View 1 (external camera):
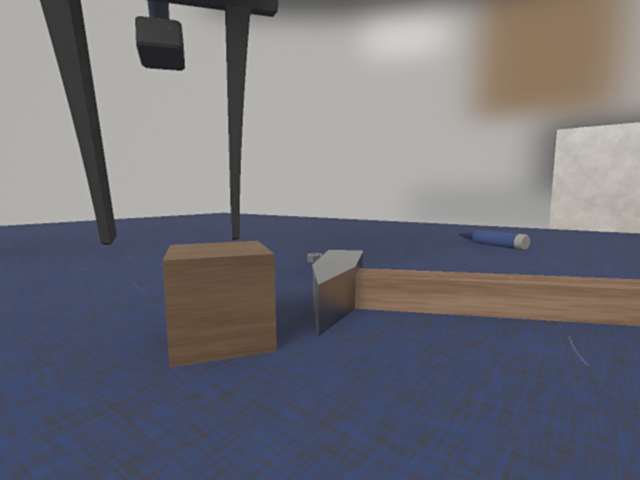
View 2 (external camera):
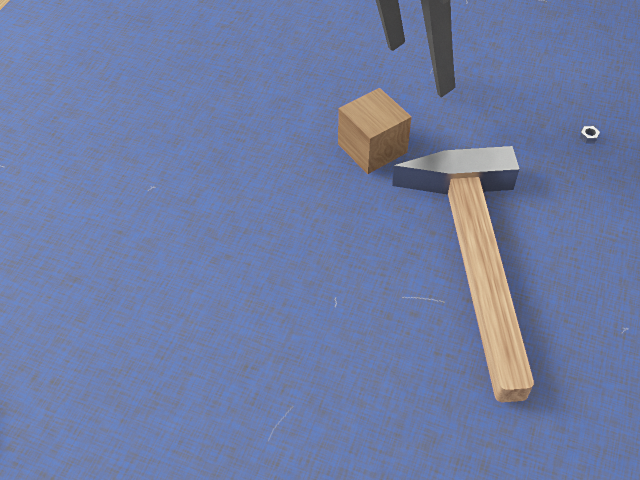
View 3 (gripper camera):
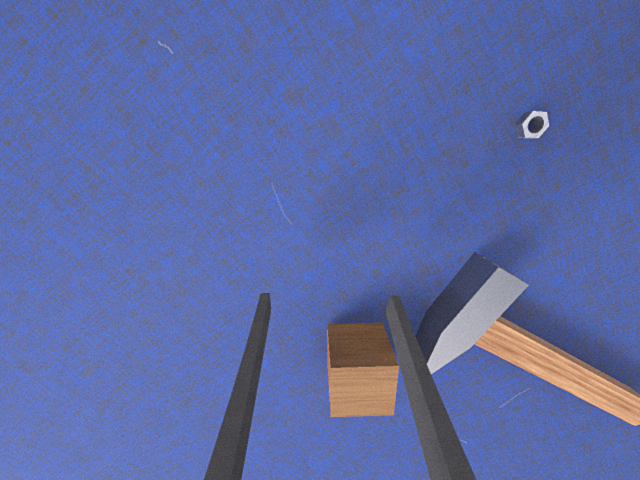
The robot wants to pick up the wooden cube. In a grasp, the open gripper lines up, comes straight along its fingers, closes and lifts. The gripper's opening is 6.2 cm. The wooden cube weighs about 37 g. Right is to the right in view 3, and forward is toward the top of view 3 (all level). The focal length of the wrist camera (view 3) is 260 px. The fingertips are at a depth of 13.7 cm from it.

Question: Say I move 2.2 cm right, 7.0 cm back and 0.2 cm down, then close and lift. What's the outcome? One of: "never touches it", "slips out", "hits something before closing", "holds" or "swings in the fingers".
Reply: holds
